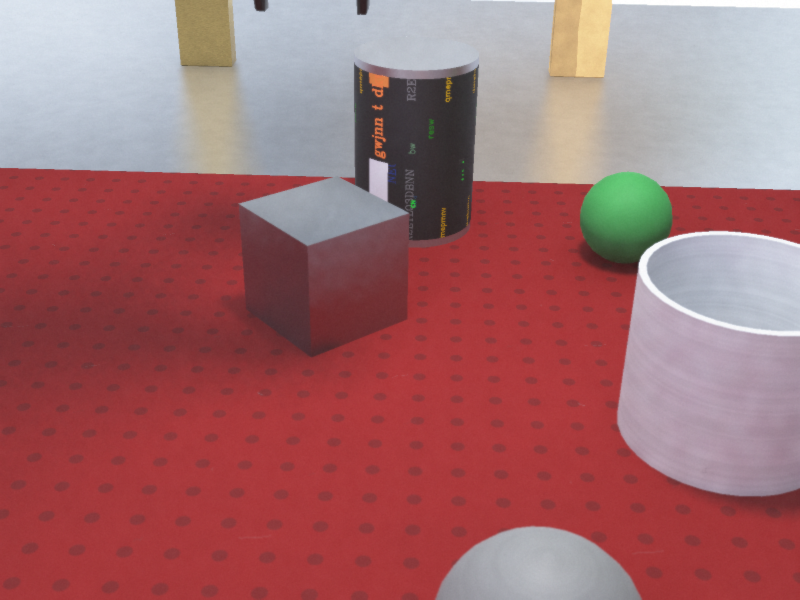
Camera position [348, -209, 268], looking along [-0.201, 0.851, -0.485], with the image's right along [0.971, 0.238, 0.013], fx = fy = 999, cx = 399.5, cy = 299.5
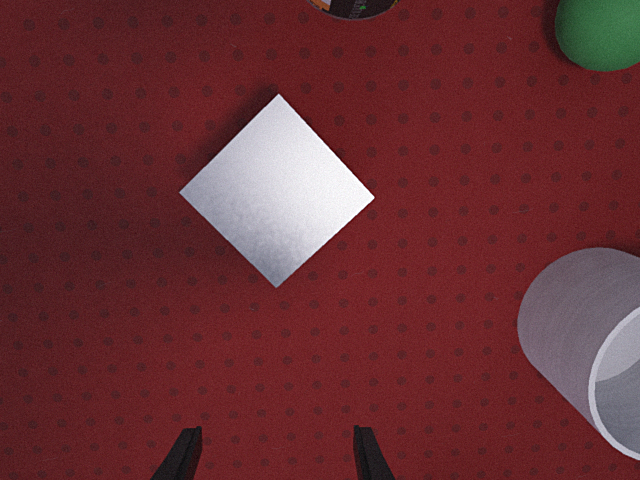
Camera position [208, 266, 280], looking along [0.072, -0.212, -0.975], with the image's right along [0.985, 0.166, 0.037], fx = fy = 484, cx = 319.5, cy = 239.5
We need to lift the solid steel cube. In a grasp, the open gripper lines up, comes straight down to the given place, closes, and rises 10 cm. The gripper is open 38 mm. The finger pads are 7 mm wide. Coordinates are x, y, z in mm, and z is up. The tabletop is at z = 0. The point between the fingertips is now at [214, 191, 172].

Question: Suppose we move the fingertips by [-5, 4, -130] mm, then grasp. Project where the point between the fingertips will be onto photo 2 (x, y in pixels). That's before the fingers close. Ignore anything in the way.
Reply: [281, 271]

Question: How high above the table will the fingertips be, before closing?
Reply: 41 mm

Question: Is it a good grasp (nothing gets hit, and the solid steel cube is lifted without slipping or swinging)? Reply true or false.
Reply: false

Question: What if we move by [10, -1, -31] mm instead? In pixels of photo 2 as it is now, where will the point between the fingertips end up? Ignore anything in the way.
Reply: [314, 383]

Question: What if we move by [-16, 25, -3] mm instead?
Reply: [227, 331]

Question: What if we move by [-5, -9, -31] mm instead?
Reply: [261, 398]

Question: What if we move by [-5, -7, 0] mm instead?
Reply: [253, 459]
